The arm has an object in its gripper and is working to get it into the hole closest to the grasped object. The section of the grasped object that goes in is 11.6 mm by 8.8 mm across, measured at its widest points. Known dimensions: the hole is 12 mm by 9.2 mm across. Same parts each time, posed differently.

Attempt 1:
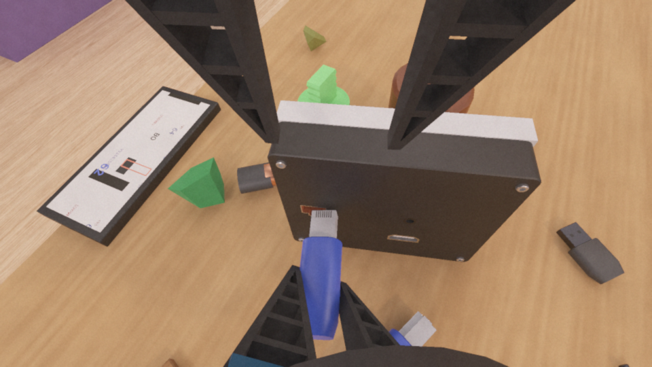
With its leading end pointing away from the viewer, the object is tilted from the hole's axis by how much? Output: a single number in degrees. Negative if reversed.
1
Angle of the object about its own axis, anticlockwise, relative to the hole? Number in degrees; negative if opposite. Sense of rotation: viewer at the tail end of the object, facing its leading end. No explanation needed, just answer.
6
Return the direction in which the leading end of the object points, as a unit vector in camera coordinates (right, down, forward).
[0.07, -0.84, 0.54]

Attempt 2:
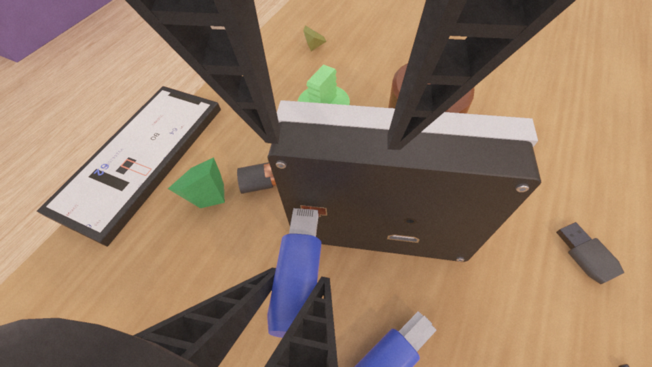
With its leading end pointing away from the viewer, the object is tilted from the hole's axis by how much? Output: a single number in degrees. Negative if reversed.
5
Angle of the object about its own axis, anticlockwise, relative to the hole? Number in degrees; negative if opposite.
-2
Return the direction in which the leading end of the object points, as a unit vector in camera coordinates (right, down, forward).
[0.09, -0.80, 0.60]

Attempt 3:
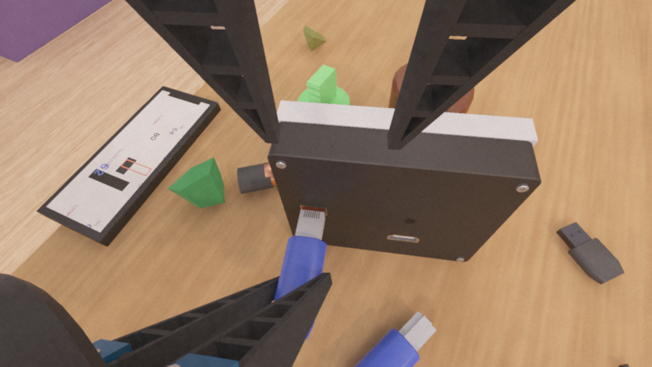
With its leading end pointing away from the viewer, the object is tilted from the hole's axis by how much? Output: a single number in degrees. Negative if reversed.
0
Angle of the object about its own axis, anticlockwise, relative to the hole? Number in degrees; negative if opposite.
0
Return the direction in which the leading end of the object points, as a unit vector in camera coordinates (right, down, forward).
[0.15, -0.83, 0.53]

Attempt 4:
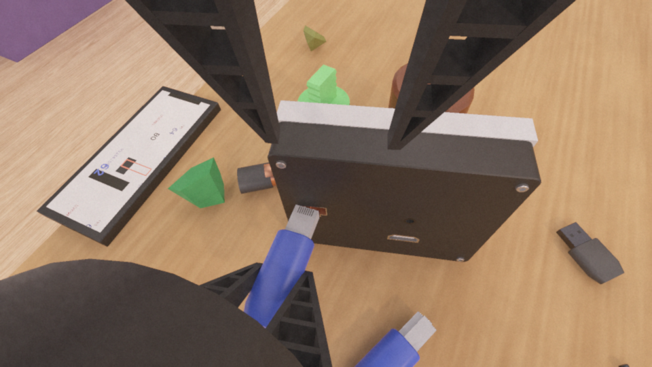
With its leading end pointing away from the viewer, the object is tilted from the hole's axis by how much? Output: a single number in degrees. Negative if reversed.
-1
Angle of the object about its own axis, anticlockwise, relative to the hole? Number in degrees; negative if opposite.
0
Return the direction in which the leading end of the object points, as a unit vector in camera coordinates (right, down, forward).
[0.33, -0.80, 0.51]

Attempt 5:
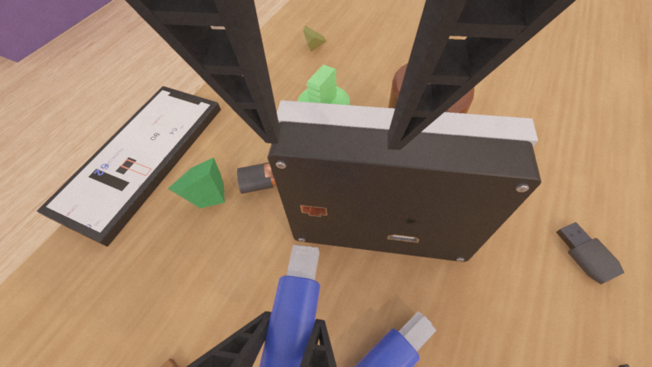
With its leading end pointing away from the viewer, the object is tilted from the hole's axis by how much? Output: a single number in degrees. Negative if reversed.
0
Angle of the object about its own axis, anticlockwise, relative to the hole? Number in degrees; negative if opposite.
0
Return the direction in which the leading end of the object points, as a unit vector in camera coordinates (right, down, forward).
[0.15, -0.83, 0.53]

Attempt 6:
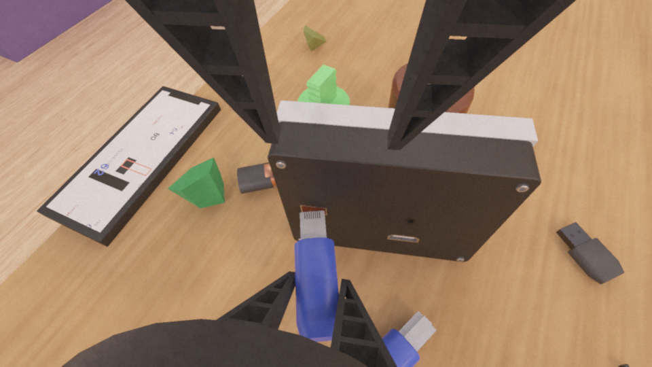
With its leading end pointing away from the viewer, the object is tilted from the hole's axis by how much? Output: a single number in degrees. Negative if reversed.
2
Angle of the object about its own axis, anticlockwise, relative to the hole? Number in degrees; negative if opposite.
-1
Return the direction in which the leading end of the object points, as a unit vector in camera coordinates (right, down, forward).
[-0.08, -0.84, 0.54]
